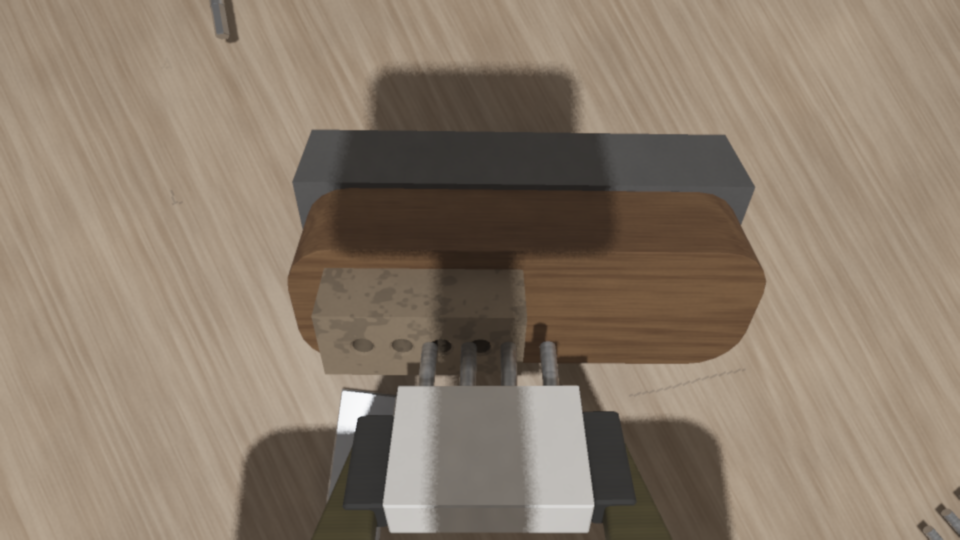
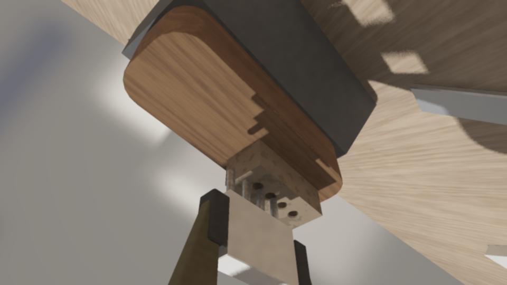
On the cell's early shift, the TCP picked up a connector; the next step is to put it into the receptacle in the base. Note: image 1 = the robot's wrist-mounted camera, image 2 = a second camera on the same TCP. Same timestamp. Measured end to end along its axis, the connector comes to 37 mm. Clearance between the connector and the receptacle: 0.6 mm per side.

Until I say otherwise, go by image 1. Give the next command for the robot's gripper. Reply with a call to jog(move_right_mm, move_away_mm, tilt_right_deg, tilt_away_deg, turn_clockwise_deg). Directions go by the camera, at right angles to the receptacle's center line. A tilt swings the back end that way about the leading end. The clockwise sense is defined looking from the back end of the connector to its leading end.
jog(-13.6, 1.2, 1, 0, 2)
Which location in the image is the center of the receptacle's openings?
(421, 347)
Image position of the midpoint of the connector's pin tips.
(488, 346)
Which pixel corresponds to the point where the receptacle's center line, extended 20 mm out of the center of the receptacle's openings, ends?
(414, 431)
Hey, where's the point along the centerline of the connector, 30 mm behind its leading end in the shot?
(488, 482)
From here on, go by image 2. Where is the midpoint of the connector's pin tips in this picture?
(253, 186)
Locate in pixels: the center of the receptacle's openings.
(276, 201)
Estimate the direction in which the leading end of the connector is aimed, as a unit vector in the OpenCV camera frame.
[-0.02, -0.68, 0.73]
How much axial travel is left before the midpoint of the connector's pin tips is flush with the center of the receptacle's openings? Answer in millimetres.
0.4 mm
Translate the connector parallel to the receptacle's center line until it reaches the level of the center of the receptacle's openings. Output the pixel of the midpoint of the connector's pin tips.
(253, 185)
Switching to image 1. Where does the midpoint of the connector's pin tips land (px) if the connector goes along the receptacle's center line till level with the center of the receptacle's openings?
(488, 345)
